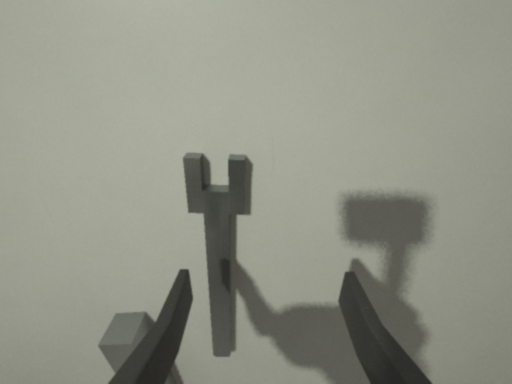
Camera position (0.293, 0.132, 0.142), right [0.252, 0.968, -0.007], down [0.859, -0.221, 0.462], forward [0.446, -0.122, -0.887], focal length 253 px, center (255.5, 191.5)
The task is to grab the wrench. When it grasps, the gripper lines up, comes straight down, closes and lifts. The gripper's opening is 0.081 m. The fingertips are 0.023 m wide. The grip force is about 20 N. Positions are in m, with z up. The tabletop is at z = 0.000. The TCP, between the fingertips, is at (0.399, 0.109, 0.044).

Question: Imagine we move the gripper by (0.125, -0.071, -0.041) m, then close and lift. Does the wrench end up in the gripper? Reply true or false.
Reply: false

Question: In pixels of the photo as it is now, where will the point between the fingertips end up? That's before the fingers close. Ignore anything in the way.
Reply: (222, 356)

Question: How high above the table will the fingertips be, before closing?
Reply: 0.003 m
